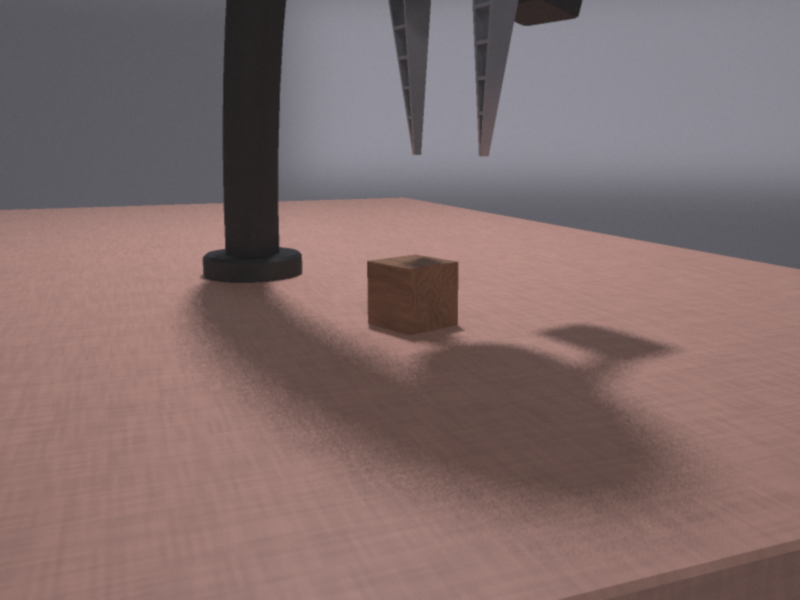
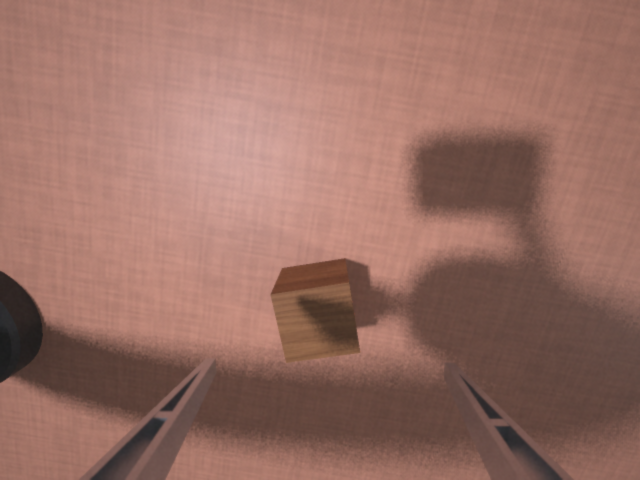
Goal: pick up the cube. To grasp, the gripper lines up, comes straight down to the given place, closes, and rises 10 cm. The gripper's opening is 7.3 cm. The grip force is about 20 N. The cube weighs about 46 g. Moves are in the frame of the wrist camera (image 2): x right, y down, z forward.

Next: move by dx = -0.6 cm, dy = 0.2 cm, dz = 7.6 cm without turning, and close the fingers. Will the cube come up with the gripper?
Yes

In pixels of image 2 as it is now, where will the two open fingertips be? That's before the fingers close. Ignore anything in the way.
[249, 316] and [379, 318]

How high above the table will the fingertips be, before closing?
3.7 cm

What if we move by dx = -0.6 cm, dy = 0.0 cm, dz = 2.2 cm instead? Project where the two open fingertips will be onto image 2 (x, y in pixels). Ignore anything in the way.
[219, 343] and [406, 346]

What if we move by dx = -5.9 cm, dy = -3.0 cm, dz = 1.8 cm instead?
[75, 266] and [266, 268]

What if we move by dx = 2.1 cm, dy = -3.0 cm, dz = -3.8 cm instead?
[257, 293] and [624, 297]

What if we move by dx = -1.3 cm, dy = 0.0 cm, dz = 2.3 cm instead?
[202, 341] and [388, 344]

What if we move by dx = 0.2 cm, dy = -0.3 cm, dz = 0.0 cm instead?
[221, 355] and [449, 359]

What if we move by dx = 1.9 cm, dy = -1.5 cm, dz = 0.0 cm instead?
[273, 319] and [502, 322]

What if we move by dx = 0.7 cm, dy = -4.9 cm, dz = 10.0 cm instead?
[278, 227] and [393, 228]

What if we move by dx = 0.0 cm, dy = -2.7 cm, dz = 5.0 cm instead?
[250, 268] and [402, 269]
